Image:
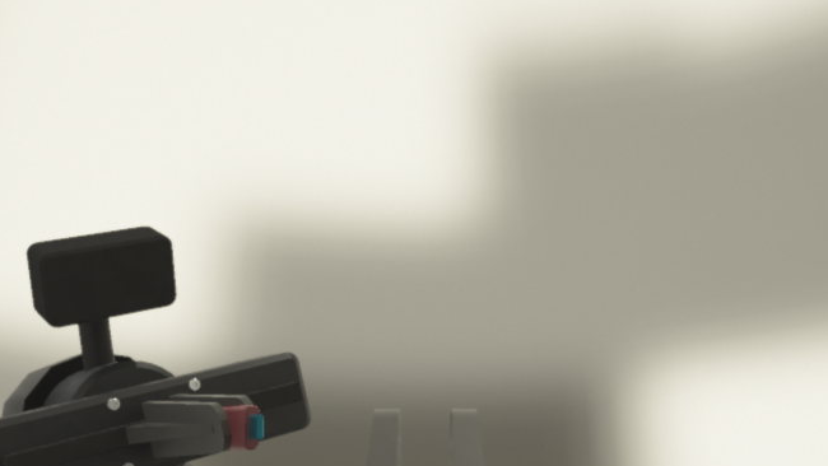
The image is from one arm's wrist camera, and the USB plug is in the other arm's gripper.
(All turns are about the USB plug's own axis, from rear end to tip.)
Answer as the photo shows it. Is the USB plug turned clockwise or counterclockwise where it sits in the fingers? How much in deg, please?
clockwise, 15 degrees
